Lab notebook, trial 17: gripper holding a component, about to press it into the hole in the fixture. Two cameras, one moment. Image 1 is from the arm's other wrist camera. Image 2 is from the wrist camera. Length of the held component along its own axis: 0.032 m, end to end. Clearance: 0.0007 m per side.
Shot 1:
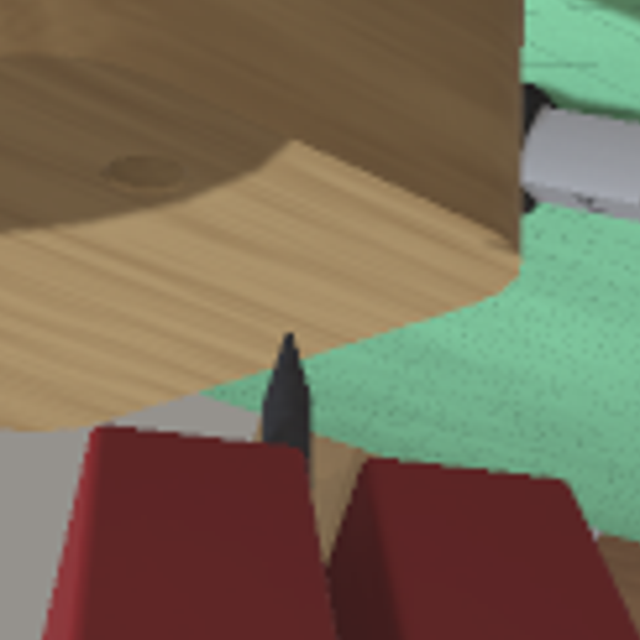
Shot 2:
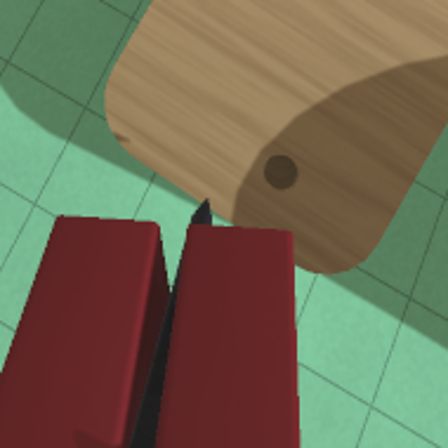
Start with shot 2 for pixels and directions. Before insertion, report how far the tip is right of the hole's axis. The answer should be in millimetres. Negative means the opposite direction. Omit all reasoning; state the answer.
-6.9

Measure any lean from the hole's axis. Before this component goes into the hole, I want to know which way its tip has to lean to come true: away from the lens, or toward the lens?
Away from the lens
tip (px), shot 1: (289, 333)
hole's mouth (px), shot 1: (146, 175)
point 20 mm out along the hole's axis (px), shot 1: (117, 610)
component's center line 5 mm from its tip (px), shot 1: (287, 438)
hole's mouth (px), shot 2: (280, 173)
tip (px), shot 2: (207, 199)
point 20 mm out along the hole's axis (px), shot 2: (263, 304)
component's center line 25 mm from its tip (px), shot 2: (150, 422)
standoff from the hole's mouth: 6.5 mm
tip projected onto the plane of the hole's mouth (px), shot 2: (216, 164)
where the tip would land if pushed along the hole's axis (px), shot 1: (295, 200)
